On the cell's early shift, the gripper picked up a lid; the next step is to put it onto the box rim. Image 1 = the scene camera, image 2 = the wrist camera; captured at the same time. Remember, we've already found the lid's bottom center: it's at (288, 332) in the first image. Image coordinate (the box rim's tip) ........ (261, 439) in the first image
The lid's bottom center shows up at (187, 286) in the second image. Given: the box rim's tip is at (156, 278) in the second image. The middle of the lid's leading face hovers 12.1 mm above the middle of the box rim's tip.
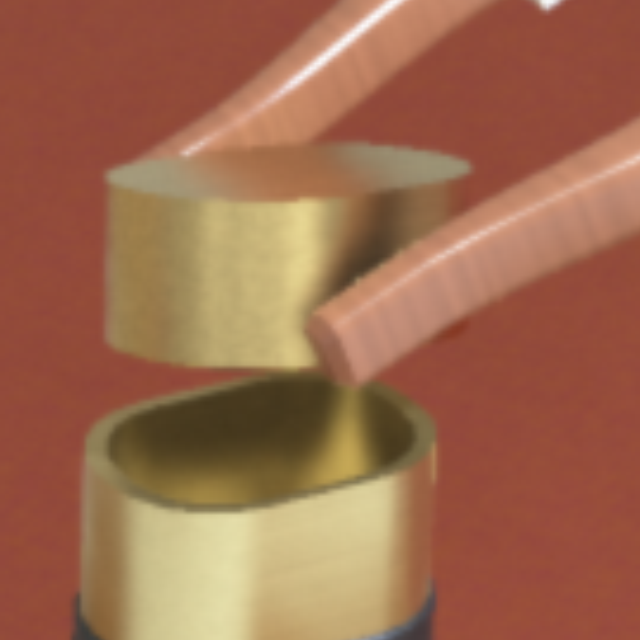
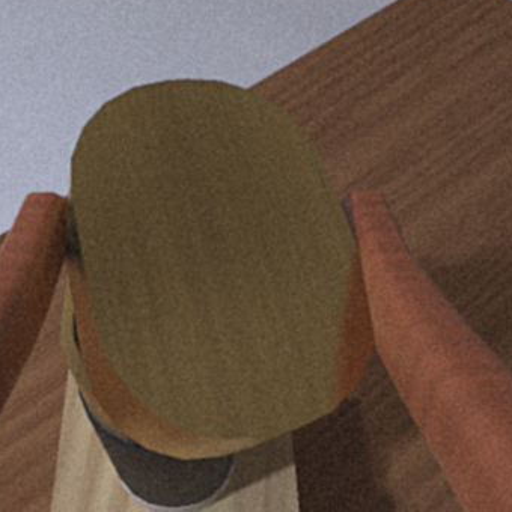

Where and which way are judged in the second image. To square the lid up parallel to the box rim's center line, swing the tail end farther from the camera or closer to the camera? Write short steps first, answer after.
Bottom at (187, 286)
20 mm back along its center line: (215, 240)
If it were straight, that would be at (184, 224)
The difference has a component of 16.1 px closer to the camera
At about 5.82 px/mm, that's 16.1 / 5.82 = 2.8 mm
Its tail end leans asin(2.8 / 20) = 8° that way, so its bottom points farther from the camera
Answer: Farther

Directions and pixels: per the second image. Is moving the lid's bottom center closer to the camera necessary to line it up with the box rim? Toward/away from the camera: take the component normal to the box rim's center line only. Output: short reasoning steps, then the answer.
The second image: bottom at (187, 286), box rim at (156, 278)
The first image: bottom at (288, 332), box rim at (261, 439)
Let g be the gap along the axis, d the offset away from the second image's camera, and s the offset to the right in the second image
s ≈ 5.7 mm
In the second image it looks -2.1 mm out along the axis: 0.46 g + 0.89 d - 0.04 s = -2.1
In the first image it looks 15.2 mm out along the axis: 0.89 g - 0.29 d + 0.37 s = 15.2
Solving: g = 12.0 mm, d = -8.3 mm
Answer: No

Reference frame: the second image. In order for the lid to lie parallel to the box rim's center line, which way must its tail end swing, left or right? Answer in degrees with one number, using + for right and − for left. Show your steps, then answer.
Bottom at (187, 286)
20 mm back along its center line: (215, 240)
If it were straight, that would be at (184, 224)
The difference has a component of 29.1 px right
At about 6.76 px/mm, that's 29.1 / 6.76 = 4.3 mm
Its tail end leans asin(4.3 / 20) = 12° that way, so its bottom points left
Answer: -12

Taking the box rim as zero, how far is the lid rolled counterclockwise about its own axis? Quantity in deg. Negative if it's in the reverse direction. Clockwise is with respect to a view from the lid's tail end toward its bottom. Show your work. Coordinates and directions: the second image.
Across its bottom, its midline runs from (72, 306) to (290, 268)
Matched to the box rim, that would run from (72, 275) to (296, 296)
So it's rolled about 16° counterclockwise
Answer: 16

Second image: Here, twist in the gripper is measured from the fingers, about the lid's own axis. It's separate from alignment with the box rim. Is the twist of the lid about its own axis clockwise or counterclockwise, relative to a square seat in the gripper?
Counterclockwise
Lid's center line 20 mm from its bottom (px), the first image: (290, 193)
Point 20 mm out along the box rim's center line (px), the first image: (267, 311)
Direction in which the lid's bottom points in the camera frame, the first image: [-0.02, 0.99, 0.11]
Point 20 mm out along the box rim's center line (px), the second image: (148, 224)
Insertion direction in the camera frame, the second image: [0.03, 0.61, 0.79]
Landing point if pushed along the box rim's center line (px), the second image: (189, 315)
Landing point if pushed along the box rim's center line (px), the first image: (285, 408)

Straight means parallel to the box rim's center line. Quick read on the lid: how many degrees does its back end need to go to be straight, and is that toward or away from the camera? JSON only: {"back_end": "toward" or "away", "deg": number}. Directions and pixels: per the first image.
{"back_end": "toward", "deg": 15}

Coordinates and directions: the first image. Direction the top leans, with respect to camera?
Away from the camera.
